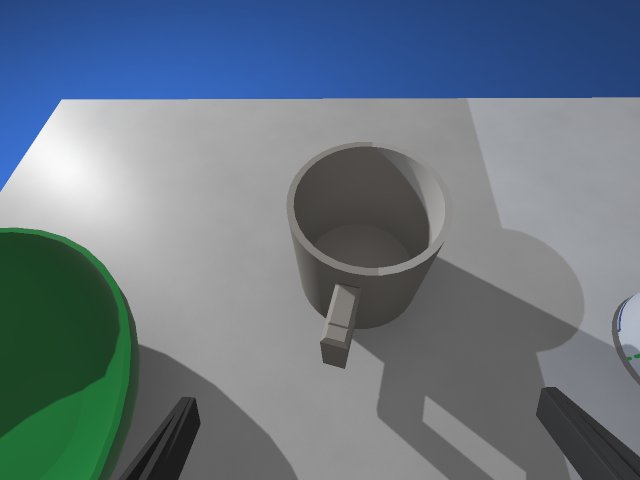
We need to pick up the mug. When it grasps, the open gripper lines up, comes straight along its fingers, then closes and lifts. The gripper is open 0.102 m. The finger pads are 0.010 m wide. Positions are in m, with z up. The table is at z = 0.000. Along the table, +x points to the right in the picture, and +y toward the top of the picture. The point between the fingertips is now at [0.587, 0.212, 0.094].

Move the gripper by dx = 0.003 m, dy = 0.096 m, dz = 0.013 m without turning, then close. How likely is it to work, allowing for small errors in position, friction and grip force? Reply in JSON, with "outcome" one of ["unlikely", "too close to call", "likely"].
{"outcome": "unlikely"}
